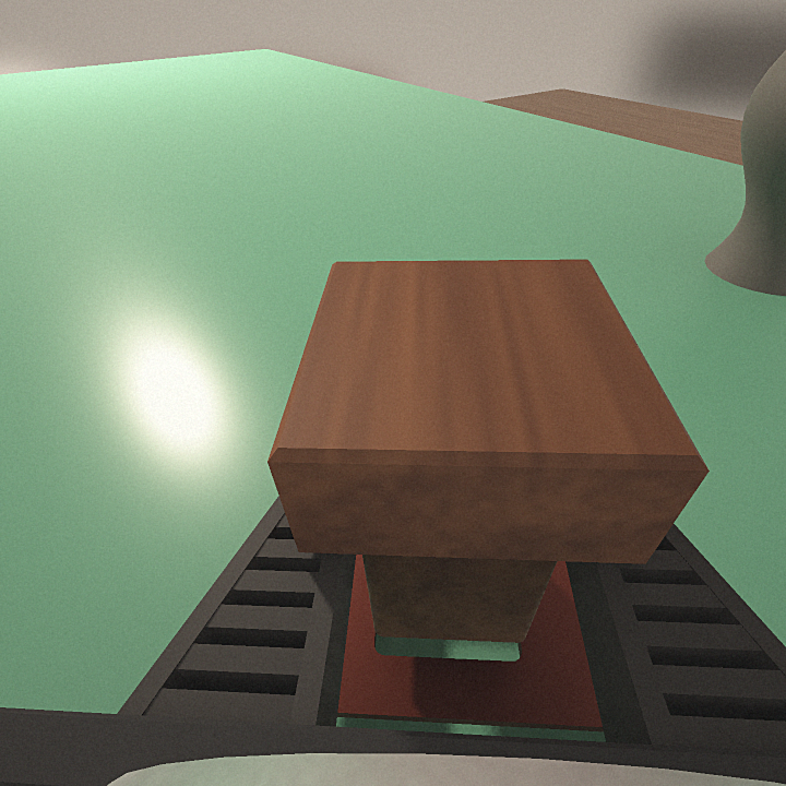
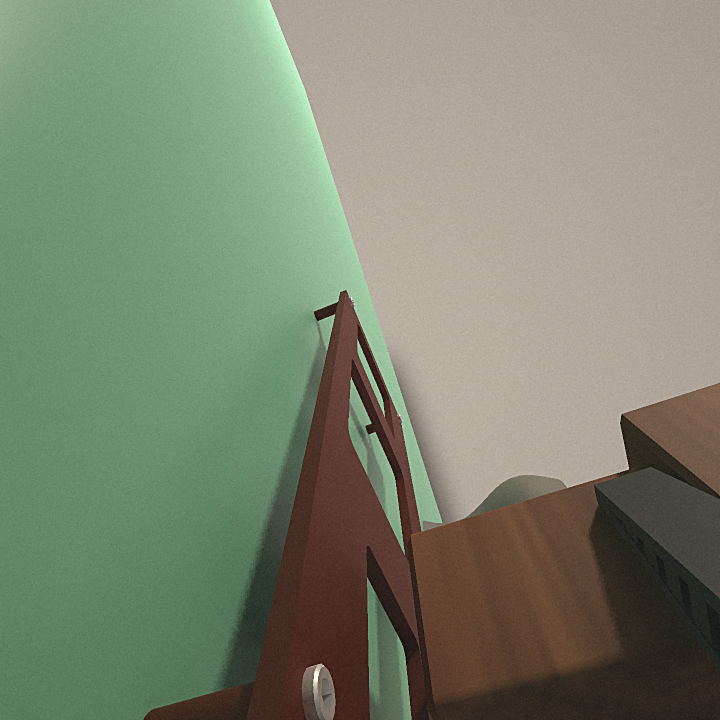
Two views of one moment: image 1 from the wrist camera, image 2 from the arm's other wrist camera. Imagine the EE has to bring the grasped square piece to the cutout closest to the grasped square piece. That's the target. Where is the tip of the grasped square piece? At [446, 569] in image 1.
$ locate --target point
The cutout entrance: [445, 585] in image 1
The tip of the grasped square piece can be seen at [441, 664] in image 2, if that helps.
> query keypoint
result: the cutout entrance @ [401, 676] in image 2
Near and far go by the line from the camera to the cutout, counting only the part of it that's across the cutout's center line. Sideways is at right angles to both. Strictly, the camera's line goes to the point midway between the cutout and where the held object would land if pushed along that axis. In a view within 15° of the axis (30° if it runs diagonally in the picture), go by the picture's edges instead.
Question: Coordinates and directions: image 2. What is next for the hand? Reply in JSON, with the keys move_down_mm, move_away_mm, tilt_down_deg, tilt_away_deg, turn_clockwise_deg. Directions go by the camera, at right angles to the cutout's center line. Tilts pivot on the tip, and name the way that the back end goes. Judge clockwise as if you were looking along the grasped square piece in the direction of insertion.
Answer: {"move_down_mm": 0.1, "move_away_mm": -0.2, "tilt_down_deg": -1, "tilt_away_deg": 0, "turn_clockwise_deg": 0}
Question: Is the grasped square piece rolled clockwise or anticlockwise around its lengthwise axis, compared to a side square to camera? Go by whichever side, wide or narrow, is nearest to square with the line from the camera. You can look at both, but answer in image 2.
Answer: clockwise
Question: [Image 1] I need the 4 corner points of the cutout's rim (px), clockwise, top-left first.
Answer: [383, 524], [504, 527], [523, 661], [373, 654]
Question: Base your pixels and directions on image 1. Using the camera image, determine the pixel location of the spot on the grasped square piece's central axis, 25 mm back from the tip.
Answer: [452, 503]
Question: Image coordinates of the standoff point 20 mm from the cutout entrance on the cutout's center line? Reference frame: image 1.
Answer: [448, 538]
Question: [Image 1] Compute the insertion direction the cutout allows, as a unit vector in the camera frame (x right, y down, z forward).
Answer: [0.04, 0.75, 0.67]
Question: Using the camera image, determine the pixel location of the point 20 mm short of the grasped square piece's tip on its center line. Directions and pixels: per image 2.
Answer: [563, 634]
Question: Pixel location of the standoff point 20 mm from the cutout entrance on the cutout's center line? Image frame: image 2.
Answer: [519, 644]
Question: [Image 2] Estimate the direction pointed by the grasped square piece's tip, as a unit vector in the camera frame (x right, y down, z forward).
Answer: [-0.93, 0.34, 0.14]
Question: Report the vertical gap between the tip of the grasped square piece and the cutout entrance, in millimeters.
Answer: 7
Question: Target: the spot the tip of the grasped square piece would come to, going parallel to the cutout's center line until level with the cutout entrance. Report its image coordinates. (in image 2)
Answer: [401, 675]
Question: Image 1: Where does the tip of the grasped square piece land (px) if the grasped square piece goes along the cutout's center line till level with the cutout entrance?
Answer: [445, 584]
